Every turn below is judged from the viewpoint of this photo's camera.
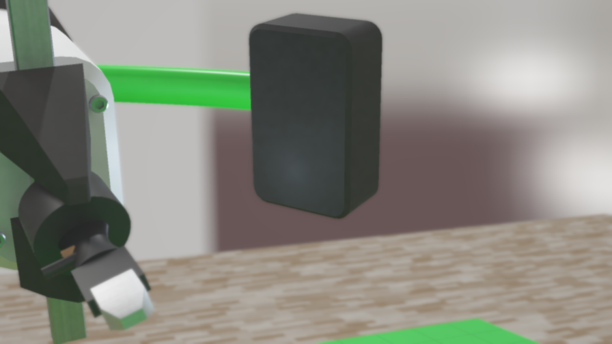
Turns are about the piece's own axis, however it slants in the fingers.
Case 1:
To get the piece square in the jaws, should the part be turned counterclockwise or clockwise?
clockwise

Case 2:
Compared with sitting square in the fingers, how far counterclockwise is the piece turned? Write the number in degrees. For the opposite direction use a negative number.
+16
